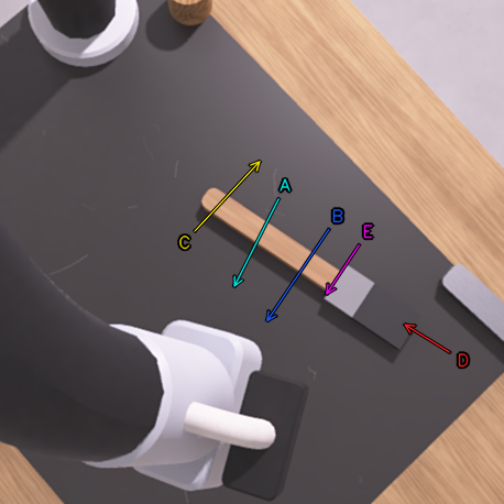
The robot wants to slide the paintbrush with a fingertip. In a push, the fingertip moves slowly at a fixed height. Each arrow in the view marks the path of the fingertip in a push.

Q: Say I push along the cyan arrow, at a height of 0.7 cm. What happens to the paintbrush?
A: It slides, and turns counterclockwise by about 35° (seen from above).

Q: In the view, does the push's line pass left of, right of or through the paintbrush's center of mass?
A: Left of it

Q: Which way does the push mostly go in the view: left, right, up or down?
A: down

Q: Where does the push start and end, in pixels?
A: From [278, 198] to [234, 285]
